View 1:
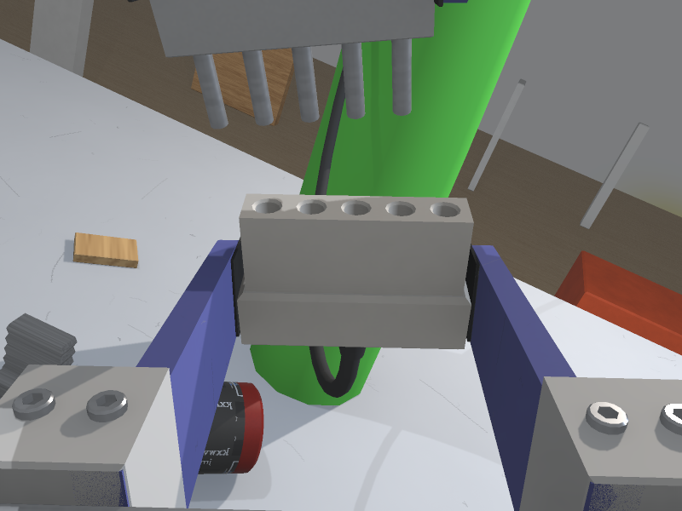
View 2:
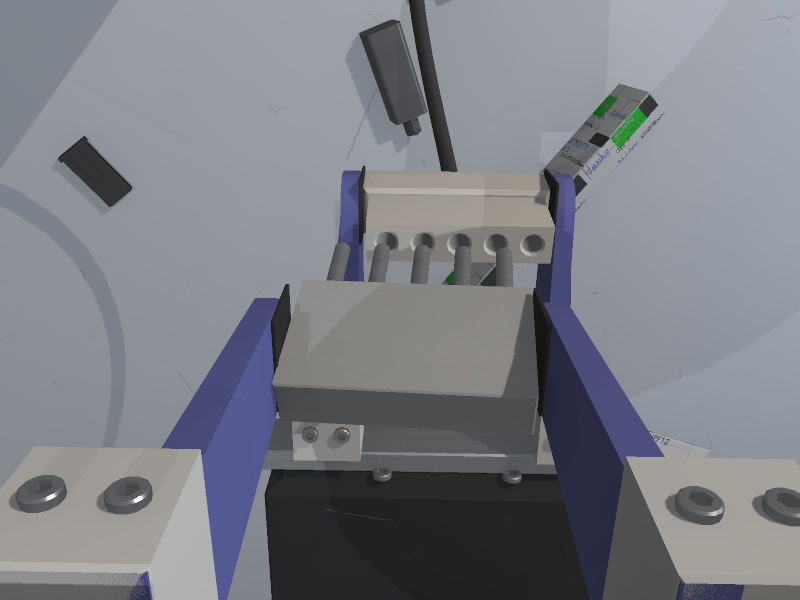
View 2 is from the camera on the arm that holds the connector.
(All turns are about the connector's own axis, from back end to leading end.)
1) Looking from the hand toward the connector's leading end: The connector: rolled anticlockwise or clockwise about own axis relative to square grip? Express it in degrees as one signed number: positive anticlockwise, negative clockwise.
2
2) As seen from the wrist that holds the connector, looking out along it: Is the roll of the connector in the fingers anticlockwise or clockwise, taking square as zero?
Anticlockwise
